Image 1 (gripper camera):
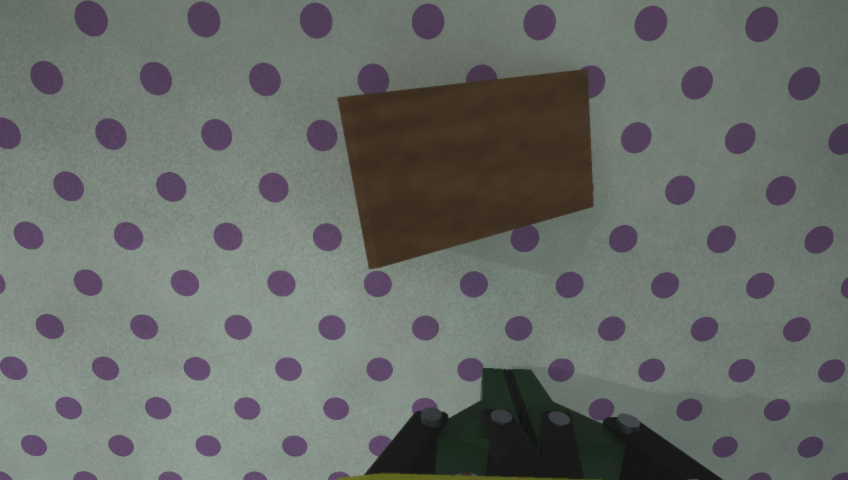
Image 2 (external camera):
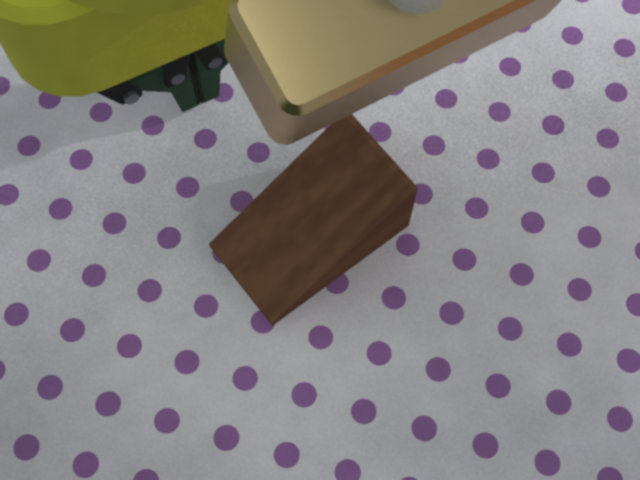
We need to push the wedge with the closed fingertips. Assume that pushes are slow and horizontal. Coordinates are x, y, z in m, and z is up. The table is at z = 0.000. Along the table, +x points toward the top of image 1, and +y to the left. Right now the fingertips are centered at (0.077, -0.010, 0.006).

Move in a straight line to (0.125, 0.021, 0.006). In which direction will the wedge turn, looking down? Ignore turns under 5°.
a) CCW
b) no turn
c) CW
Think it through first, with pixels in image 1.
The push goes from (505, 385) to (389, 213).
In image 1, it goes mostly up.
The center of mass is at (451, 163).
The push's line passes left of the center of mass.
Pushing up, left of the center of mass, turns it clockwise.
Answer: c

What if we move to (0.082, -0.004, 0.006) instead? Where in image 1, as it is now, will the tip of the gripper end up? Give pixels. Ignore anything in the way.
(485, 368)
